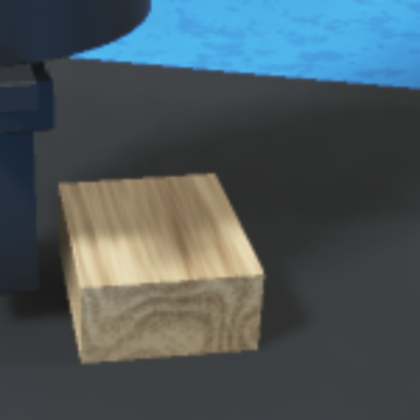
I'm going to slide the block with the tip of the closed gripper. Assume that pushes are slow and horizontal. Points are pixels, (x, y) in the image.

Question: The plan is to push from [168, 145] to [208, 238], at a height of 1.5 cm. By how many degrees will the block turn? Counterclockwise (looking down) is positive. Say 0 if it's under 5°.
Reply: -34

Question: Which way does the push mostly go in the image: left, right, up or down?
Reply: down
